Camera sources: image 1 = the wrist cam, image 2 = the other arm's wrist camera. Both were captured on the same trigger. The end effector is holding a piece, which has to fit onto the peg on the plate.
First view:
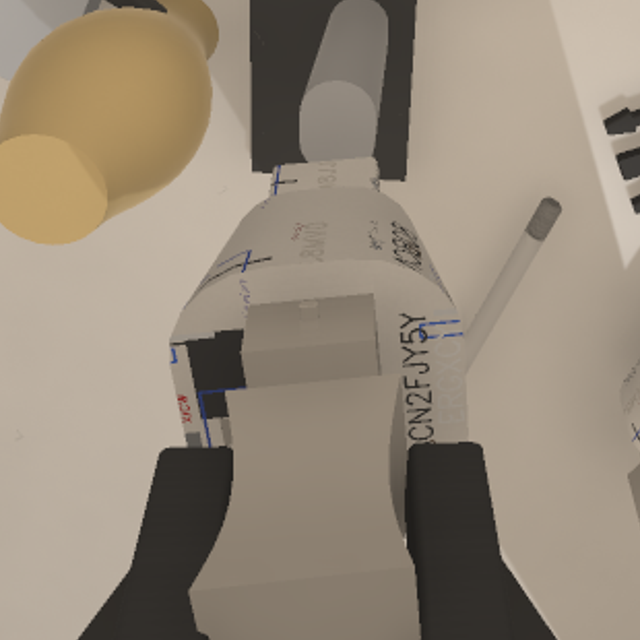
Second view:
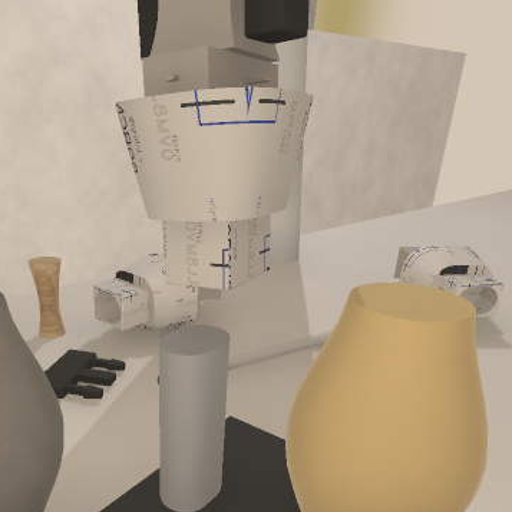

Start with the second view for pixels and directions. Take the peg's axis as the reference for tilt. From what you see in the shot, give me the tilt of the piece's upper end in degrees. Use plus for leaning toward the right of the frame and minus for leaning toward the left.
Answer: -3.4°
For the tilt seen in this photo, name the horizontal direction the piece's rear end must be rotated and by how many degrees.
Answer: Right, 3.4°
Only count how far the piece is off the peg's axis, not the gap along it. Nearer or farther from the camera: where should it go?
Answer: nearer
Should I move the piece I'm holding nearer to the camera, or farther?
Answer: I should move it nearer.
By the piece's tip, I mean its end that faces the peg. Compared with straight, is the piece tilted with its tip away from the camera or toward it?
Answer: It's tilted with its tip toward the camera.
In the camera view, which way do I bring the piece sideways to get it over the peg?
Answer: To the left
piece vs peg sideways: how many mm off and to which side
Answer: 6.6 mm, right
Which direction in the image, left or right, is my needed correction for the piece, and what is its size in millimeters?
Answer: Left, 6.6 mm
